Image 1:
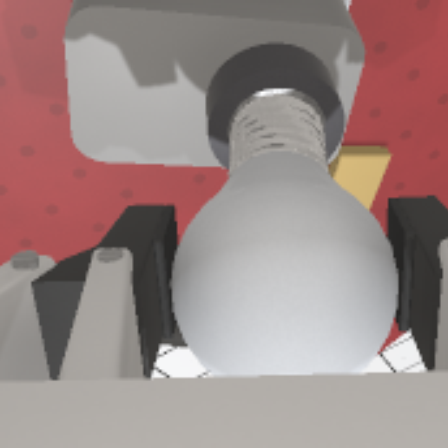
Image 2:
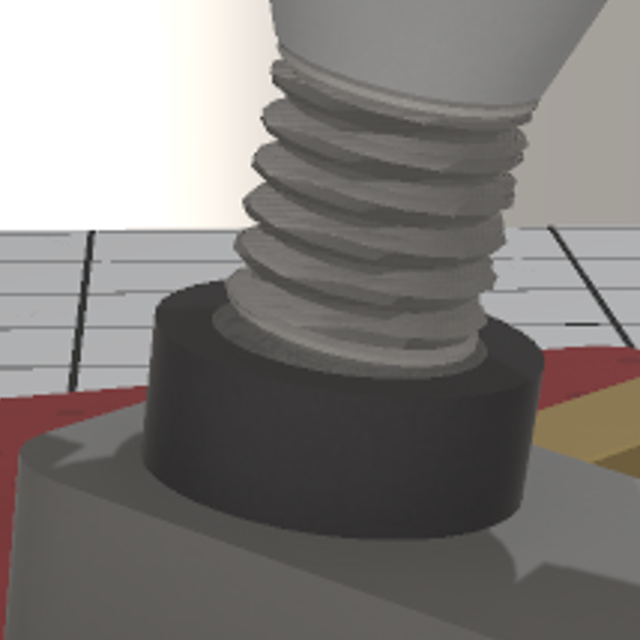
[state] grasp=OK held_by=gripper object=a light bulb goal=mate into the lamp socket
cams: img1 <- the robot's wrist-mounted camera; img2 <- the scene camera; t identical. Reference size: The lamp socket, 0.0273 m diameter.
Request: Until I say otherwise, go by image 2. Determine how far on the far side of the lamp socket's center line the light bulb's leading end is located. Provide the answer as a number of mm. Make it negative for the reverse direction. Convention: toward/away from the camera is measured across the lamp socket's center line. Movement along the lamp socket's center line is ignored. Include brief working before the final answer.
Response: Image 2: leading end at (351, 323), lamp socket at (349, 334)
Image 1: leading end at (276, 131), lamp socket at (276, 130)
Let g be the gap along the axis, d the offset away from image 2's camera, and s the offset to the right in image 2
s ≈ 0.0 mm
In image 2 it looks 1.1 mm out along the axis: 0.96 g + 0.28 d = 1.1
In image 1 it looks 0.3 mm out along the axis: 0.59 g + 0.79 d + 0.18 s = 0.3
Solving: g = 1.3 mm, d = -0.6 mm
=> -0.6
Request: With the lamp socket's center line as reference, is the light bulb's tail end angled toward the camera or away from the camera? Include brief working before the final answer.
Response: Leading end at (351, 323)
20 mm back along its center line: (396, 121)
If it were straight, that would be at (378, 116)
The difference has a component of 1.8 px toward the camera
At about 2.32 px/mm, that's 1.8 / 2.32 = 0.8 mm
Its tail end leans asin(0.8 / 20) = 2° that way, so its leading end points away from the camera
=> toward
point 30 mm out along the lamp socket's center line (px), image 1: (291, 201)
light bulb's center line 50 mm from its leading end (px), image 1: (282, 265)
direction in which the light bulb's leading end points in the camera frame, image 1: [0.00, -0.67, 0.74]
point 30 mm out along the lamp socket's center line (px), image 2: (391, 20)
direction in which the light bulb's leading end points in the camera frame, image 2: [-0.19, 0.84, 0.52]
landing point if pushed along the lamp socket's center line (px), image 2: (349, 335)
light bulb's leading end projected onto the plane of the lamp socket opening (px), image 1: (276, 128)
